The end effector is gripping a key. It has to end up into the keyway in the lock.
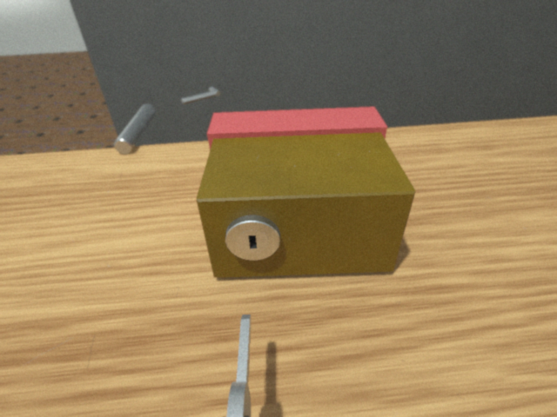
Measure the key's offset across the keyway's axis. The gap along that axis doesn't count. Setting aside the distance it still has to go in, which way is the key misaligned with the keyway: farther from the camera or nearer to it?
Nearer

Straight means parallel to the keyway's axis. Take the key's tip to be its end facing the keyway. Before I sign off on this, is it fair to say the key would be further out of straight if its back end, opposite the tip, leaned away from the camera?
Yes
